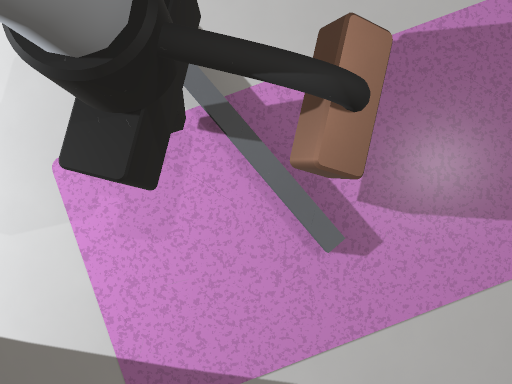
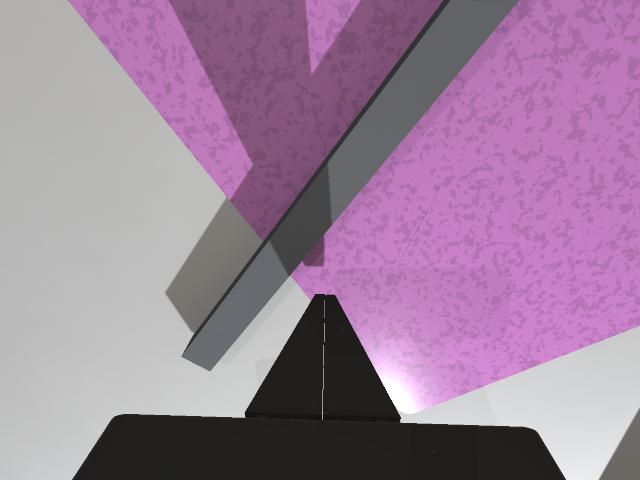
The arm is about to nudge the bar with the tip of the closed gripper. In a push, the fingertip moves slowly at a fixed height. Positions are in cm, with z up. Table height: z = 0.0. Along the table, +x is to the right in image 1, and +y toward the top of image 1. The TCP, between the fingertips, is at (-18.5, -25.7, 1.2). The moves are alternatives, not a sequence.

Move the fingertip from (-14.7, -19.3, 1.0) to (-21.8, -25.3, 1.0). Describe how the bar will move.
It slides, and turns counterclockwise by about 30° (seen from above).

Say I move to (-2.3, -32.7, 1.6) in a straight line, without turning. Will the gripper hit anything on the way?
Yes

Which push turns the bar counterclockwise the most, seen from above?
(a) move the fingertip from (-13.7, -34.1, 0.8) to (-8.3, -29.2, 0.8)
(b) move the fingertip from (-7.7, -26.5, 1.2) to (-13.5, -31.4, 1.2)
(a)
